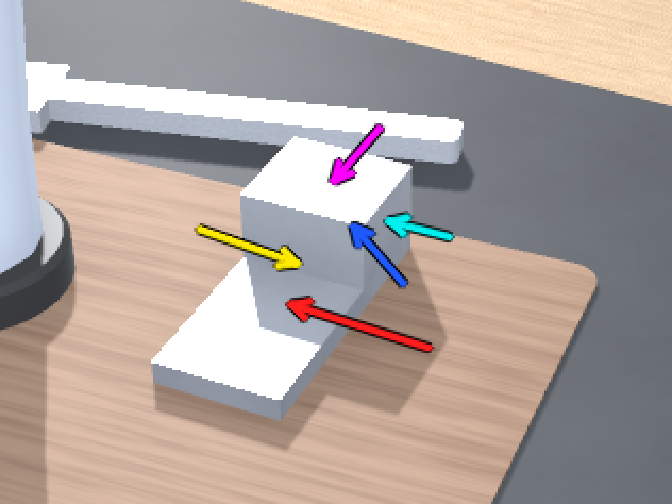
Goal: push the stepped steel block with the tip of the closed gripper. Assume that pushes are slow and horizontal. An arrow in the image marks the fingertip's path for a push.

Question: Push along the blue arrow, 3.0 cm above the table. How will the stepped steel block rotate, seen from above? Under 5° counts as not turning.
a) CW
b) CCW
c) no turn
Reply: b
